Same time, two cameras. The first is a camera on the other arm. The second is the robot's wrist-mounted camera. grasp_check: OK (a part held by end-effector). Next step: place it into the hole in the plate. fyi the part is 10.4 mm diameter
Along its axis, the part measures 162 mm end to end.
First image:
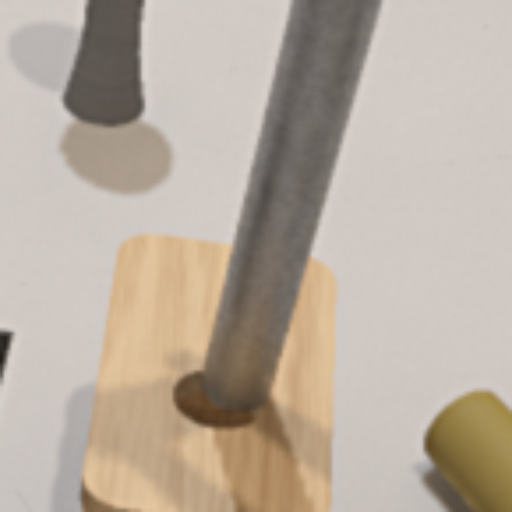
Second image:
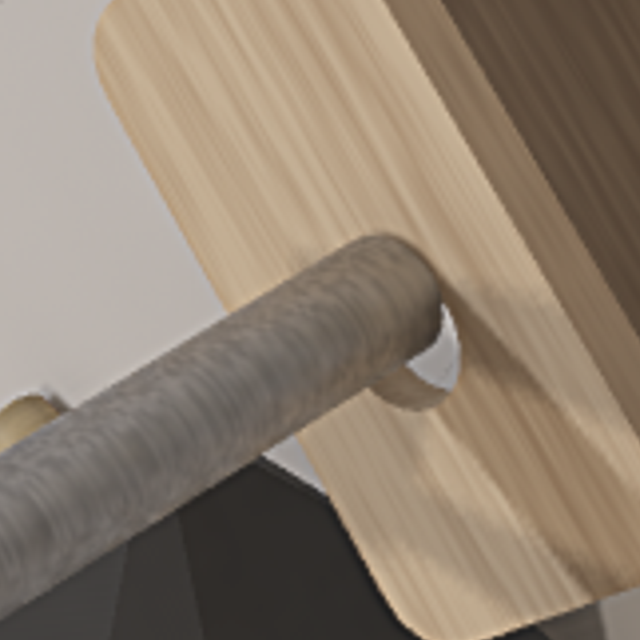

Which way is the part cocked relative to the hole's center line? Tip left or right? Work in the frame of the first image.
left
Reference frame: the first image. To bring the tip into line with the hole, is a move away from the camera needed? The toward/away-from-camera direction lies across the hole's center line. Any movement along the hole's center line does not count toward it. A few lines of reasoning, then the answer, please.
The first image: tip at [235, 384], hole at [217, 398]
The second image: tip at [387, 296], hole at [394, 334]
Let g be the gap along the axis, d the offset away from the first image's camera, and s the offset to the right in the first image
s ≈ 2.2 mm
In the first image it looks 2.5 mm out along the axis: 0.76 g + 0.65 d = 2.5
In the second image it looks -3.0 mm across the axis (down is positive): -1.0 d = -3.0
Solving: g = 0.7 mm, d = 3.0 mm
=> no
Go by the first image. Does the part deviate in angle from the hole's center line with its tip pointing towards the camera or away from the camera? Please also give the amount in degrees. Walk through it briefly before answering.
If it were straight, the part would be seen about 50° from end-on
It's seen about 45° from end-on
Its rear end leans 50 - 45 = 5° towards the camera, so its tip points away from the camera
=> 5 degrees away
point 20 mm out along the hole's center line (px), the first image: [238, 288]
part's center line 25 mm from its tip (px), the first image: [269, 257]
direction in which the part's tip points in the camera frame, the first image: [-0.13, 0.61, 0.78]
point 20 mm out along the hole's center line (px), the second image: [193, 429]
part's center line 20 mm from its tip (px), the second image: [203, 410]
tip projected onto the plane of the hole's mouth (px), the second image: [394, 292]
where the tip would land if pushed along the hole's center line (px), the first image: [235, 388]
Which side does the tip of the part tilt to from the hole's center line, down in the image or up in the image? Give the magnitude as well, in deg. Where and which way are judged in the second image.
5 degrees up
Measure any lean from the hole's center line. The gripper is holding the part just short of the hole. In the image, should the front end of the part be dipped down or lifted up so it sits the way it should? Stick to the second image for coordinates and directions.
down
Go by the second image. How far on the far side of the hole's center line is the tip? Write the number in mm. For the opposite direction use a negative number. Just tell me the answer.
-2.2
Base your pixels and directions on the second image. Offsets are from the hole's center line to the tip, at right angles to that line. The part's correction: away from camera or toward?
Away from the camera.
